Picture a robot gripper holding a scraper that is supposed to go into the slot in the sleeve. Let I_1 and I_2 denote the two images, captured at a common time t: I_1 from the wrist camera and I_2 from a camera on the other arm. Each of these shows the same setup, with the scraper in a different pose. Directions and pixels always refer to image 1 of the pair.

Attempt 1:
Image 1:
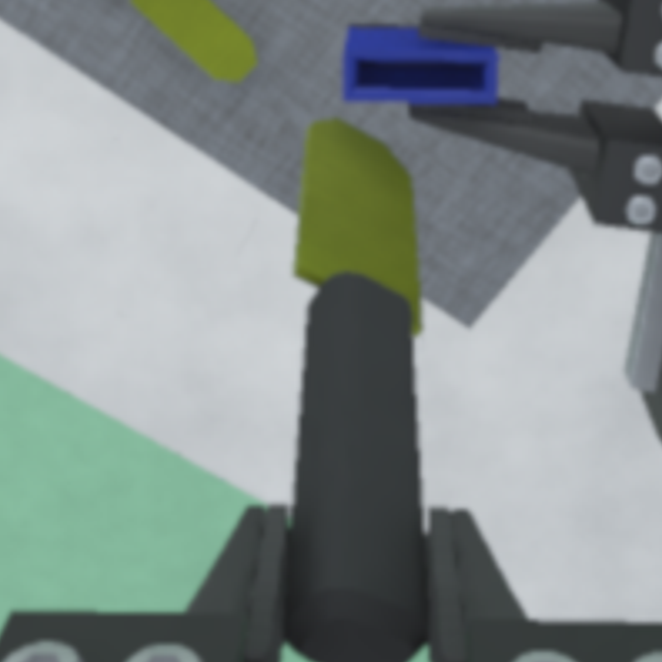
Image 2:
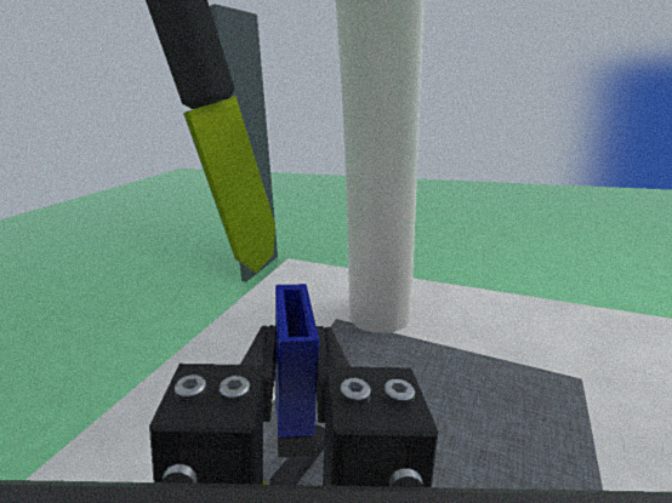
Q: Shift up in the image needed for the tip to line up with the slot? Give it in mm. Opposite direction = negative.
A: 8.8
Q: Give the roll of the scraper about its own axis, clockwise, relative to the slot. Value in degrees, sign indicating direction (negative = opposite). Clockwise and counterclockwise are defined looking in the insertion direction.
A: 31
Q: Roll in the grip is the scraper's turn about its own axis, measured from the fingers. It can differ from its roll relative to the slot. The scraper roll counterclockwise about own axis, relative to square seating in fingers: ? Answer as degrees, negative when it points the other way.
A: -31
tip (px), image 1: (360, 131)
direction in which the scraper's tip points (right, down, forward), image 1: [0.00, -0.50, 0.87]

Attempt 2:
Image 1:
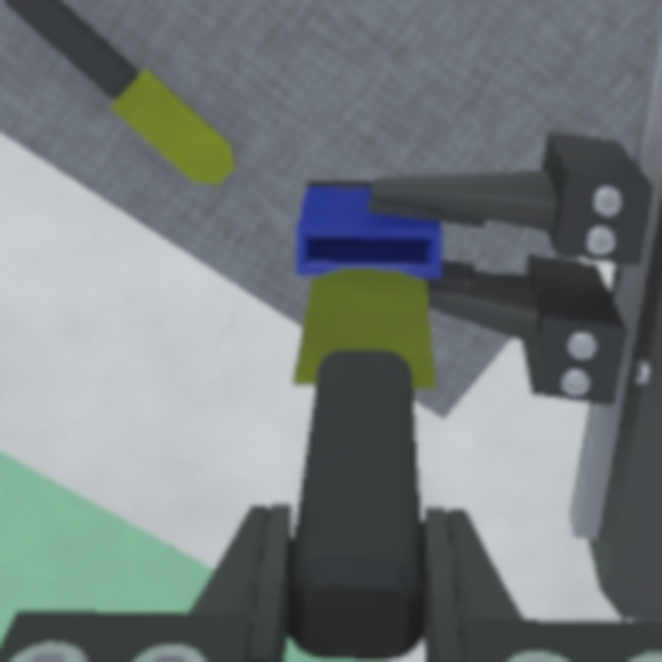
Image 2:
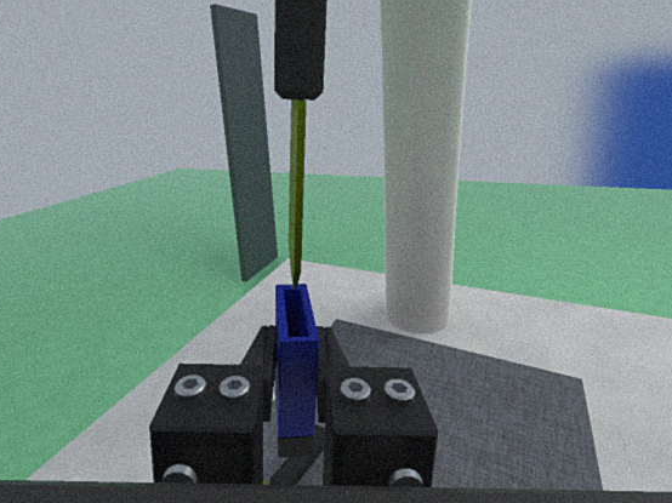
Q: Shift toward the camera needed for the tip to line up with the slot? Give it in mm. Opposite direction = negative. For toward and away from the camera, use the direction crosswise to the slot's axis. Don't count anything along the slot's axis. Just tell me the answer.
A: 0.6
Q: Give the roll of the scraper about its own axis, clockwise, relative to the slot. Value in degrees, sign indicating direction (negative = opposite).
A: 0
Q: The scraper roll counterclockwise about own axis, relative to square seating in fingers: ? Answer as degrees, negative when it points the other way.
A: 0
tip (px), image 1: (369, 270)
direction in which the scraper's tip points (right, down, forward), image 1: [0.01, -0.21, 0.98]

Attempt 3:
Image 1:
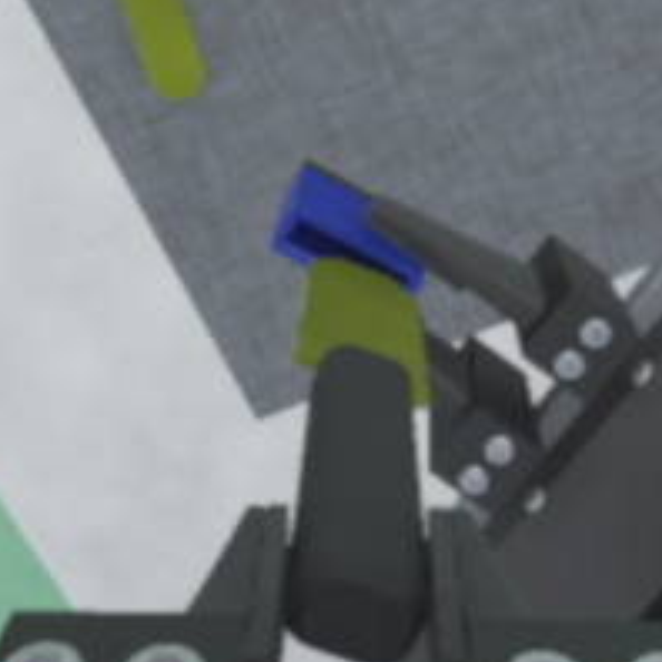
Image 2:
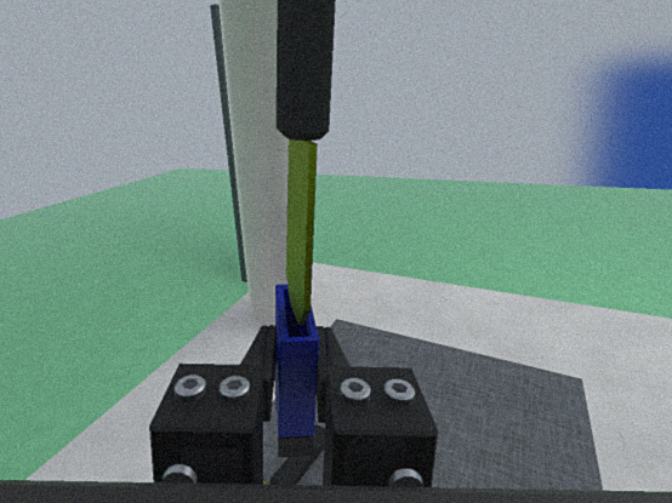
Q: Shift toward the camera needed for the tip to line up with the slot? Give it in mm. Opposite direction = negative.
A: 1.5
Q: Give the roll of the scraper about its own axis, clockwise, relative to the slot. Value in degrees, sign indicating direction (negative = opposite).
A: -9
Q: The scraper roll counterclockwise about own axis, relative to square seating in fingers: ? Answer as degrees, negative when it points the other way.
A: -21
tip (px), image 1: (363, 270)
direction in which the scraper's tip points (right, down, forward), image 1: [0.00, -0.21, 0.98]
